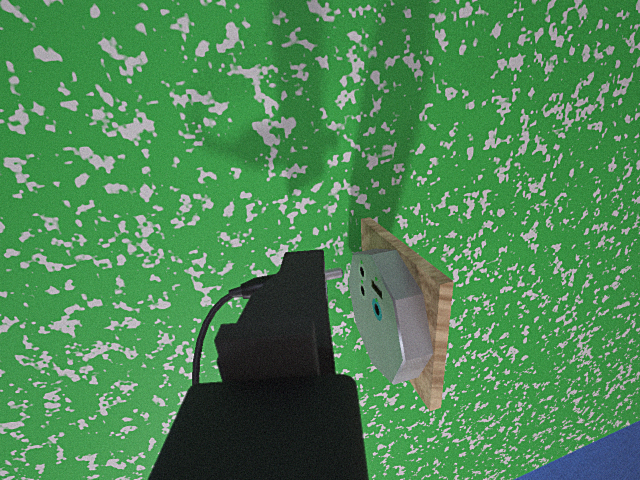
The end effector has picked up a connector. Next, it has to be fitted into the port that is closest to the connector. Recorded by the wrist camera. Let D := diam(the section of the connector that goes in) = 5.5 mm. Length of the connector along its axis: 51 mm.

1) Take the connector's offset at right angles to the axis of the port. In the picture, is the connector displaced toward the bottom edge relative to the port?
No
